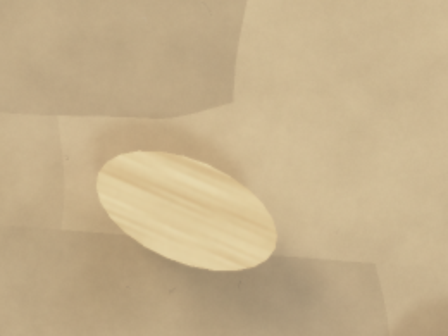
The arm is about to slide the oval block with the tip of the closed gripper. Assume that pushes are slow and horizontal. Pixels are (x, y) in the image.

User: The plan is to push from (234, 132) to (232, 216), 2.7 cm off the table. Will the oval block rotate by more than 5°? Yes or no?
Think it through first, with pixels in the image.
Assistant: In the image, it goes mostly down.
The center of mass is at (184, 210).
The push's line passes right of the center of mass.
Pushing down, right of the center of mass, turns it clockwise.
Answer: Yes
